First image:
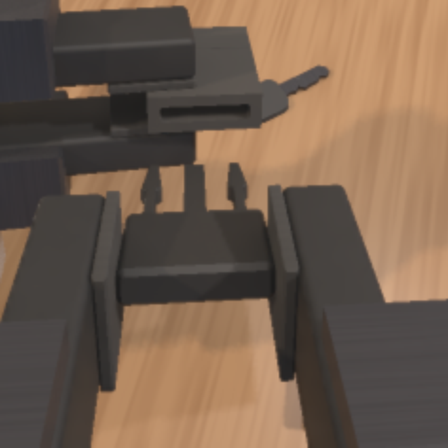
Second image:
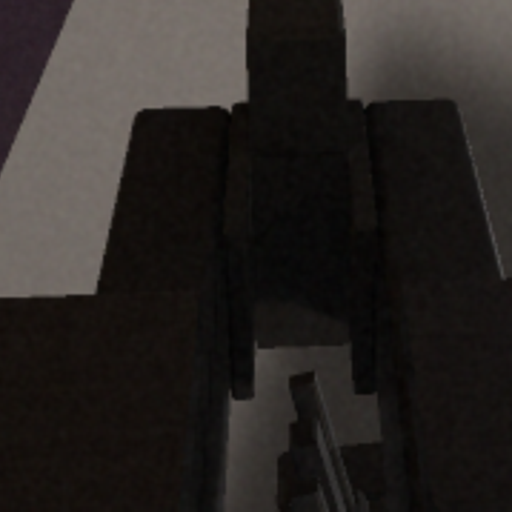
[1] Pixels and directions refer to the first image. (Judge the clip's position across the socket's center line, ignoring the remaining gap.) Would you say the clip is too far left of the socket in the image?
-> Yes

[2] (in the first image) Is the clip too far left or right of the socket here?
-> left

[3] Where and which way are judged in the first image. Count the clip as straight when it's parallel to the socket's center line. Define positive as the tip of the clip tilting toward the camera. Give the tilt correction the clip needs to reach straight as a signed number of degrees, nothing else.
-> 13

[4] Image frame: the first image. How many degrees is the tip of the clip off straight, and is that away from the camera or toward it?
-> 13°, away from the camera

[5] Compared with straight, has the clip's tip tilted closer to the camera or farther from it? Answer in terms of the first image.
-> Farther from the camera.
